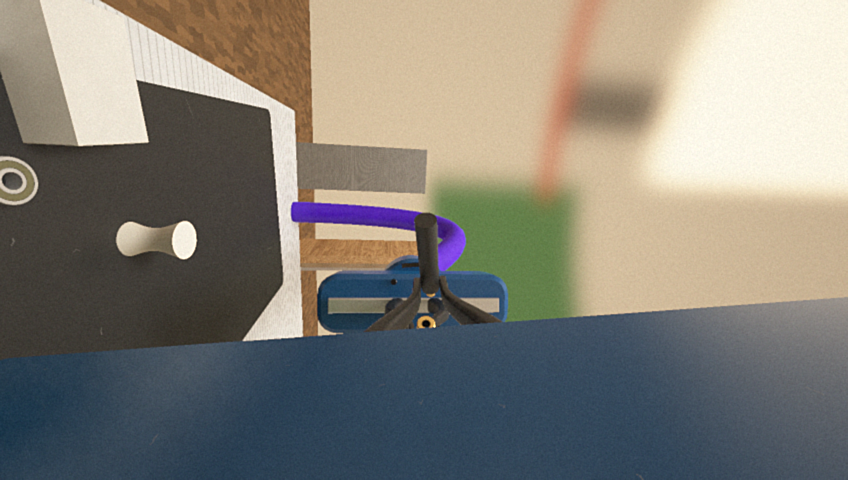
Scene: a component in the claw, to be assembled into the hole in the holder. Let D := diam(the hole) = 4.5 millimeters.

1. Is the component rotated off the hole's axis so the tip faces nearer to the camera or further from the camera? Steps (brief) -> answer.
Tip at (430, 293)
30 mm back along its center line: (427, 247)
If it were straight, that would be at (437, 246)
The difference has a component of 1.8 px nearer to the camera
At about 1.95 px/mm, that's 1.8 / 1.95 = 0.9 mm
Its back end leans asin(0.9 / 30) = 2° that way, so its tip points further from the camera
Final answer: further

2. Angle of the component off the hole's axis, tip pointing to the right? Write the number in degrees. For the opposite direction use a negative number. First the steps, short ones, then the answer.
Tip at (430, 293)
30 mm back along its center line: (427, 247)
If it were straight, that would be at (437, 246)
The difference has a component of 9.8 px to the left
At about 2.69 px/mm, that's 9.8 / 2.69 = 3.6 mm
Its back end leans asin(3.6 / 30) = 7° that way, so its tip points to the right
Final answer: 7

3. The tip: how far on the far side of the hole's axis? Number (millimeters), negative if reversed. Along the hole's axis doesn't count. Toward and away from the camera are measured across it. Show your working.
Tip at (430, 293), hole at (426, 323)
Gap along the axis ≈ 21.7 mm
Pushed straight in, it lands at (427, 319)
Its miss has a component of 4.7 px further from the camera
Scale that way ≈ 1.84 px/mm
Offset = 4.7 / 1.84 = 2.6 mm
Final answer: 2.6
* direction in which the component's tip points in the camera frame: [0.05, 0.69, 0.72]
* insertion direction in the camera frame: [-0.08, 0.70, 0.71]
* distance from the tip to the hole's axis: 2.6 mm
